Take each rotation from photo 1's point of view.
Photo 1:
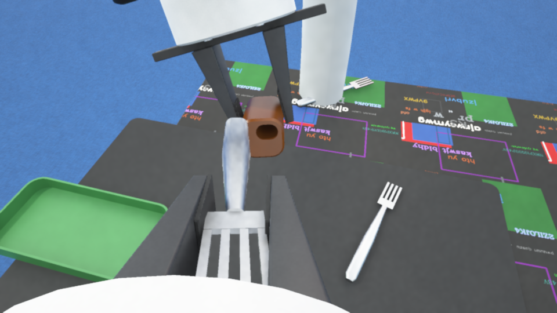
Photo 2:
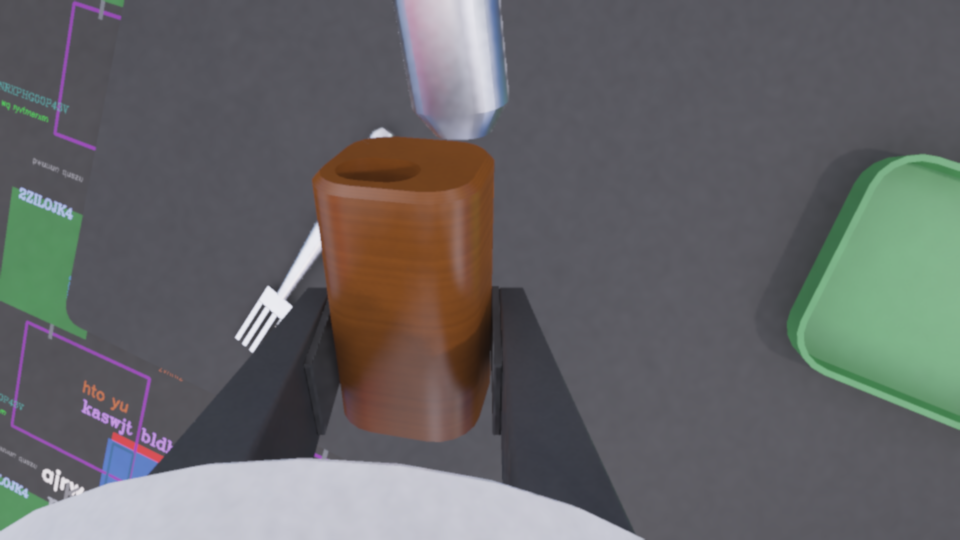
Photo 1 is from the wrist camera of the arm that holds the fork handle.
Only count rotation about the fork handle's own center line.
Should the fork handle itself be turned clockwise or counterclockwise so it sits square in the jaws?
counterclockwise

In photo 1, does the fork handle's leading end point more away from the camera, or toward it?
away
